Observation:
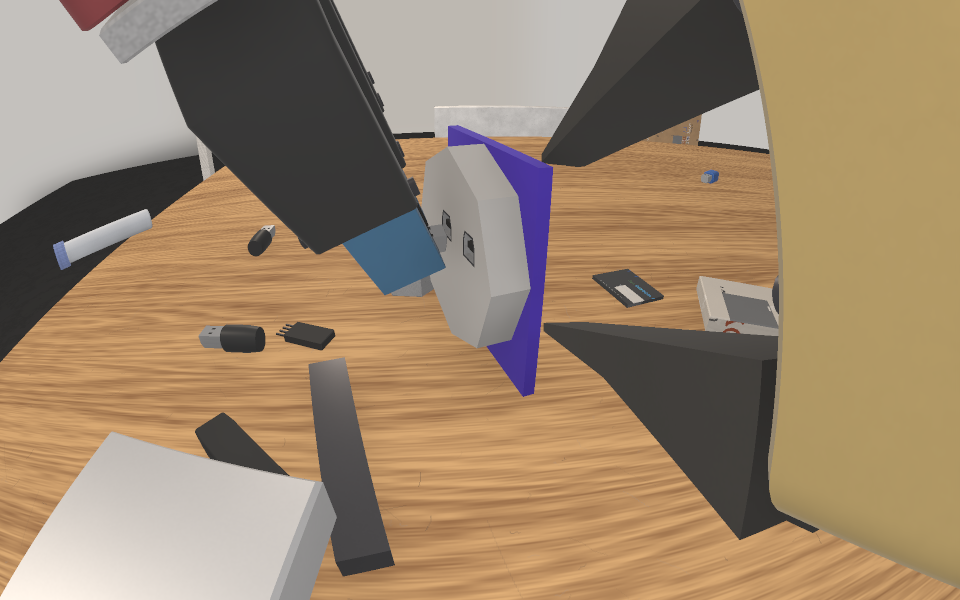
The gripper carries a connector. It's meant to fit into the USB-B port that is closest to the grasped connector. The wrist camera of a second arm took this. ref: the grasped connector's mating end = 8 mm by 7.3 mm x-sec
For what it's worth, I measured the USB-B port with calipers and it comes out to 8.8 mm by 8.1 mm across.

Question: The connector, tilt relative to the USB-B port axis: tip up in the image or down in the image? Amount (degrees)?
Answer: 0°
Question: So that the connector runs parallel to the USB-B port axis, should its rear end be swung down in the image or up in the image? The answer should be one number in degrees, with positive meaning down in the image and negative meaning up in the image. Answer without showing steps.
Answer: 0
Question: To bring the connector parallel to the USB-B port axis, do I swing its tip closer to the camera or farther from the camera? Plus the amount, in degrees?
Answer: farther, 1°
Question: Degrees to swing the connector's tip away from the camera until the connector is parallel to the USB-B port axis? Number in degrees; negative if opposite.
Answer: 1
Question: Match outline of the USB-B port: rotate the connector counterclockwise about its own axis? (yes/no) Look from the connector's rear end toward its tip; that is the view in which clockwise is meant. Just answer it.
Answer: yes
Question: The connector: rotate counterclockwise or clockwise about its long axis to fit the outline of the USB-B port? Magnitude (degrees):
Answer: counterclockwise, 24°
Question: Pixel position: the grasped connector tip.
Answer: (443, 236)
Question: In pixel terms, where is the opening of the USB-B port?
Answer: (446, 224)
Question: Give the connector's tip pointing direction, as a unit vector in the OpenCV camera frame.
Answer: [0.93, -0.19, 0.32]
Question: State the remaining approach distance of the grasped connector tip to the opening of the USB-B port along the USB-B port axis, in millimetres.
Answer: 1.5 mm
